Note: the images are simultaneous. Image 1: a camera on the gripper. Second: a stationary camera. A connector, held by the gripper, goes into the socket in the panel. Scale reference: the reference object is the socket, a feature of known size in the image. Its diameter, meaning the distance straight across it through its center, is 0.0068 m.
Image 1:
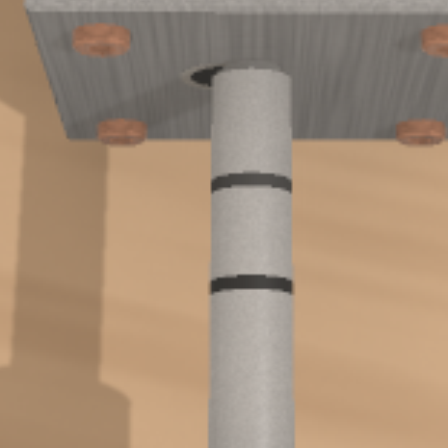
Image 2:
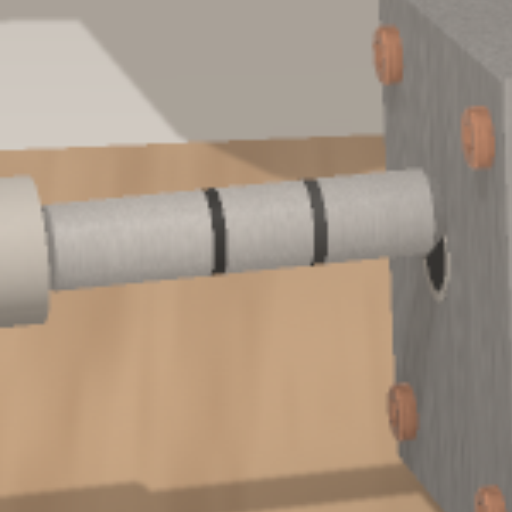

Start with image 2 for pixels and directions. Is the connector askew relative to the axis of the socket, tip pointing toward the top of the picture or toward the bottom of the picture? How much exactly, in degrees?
0°
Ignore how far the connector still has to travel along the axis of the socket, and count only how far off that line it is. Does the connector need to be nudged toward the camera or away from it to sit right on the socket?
Away from it
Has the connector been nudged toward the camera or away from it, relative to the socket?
Toward it
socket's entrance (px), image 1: (231, 77)
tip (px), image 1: (251, 67)
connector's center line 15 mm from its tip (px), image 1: (251, 262)
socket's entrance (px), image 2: (434, 246)
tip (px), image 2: (436, 209)
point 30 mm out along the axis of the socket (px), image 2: (36, 286)
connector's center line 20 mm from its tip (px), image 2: (171, 236)
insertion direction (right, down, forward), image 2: [0.96, -0.11, 0.26]
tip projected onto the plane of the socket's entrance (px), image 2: (438, 209)
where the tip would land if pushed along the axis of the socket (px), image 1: (251, 65)
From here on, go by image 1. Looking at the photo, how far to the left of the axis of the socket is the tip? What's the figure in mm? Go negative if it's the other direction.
-1.6
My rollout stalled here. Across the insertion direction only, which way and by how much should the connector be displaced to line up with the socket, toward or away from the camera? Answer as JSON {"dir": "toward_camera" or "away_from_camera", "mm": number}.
{"dir": "away_from_camera", "mm": 3.3}
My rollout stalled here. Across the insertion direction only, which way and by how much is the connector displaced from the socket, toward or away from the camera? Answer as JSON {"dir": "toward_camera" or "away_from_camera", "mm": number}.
{"dir": "toward_camera", "mm": 3.3}
